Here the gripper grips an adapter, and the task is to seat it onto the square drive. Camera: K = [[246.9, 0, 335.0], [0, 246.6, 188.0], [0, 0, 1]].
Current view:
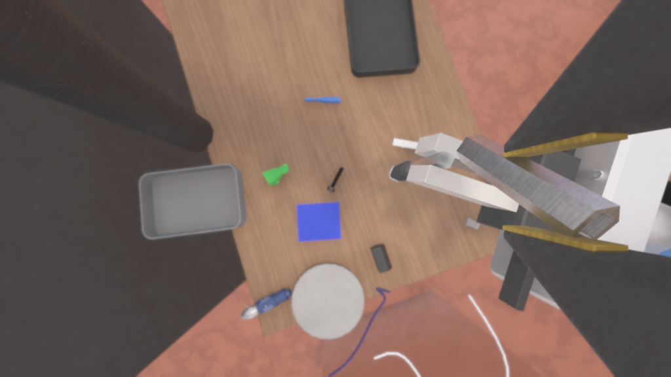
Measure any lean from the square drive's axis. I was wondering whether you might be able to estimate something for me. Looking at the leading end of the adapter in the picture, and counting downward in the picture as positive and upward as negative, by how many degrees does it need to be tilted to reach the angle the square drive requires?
+34°
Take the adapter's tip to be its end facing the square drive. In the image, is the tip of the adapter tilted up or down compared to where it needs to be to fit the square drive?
up
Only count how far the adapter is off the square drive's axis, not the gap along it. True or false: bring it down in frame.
True
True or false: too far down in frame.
False
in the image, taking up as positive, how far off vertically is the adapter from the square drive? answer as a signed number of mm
+2 mm
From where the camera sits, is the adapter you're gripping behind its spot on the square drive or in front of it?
Behind
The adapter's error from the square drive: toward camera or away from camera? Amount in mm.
Away from camera, 4 mm.
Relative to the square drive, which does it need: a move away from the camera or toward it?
toward
